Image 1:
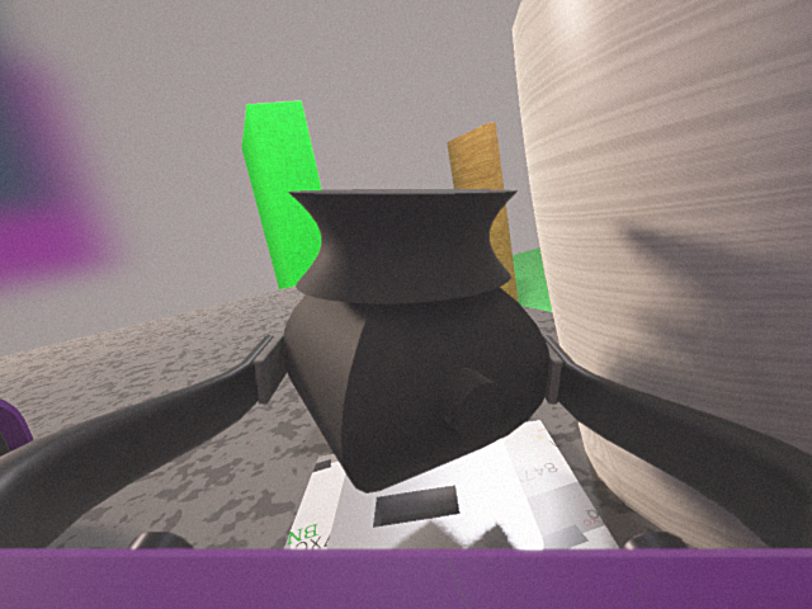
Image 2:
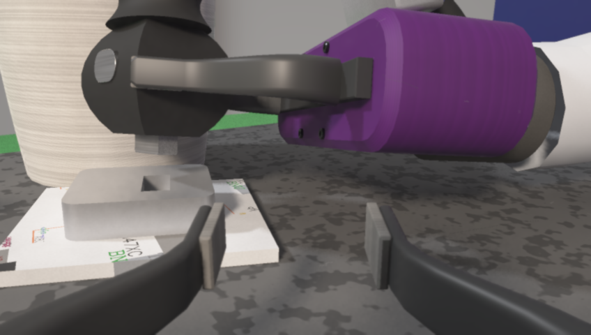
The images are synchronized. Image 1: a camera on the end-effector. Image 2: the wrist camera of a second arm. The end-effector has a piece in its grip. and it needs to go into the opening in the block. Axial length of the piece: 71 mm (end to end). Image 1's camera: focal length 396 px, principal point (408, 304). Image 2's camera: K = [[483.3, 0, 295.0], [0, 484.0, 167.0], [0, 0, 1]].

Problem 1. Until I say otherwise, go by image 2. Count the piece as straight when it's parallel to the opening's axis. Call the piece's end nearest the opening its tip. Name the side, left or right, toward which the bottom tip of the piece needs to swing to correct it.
right
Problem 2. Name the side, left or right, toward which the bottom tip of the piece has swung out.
left
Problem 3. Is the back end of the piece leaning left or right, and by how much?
Right, 4°
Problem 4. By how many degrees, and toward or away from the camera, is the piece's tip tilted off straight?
10 degrees, toward the camera.
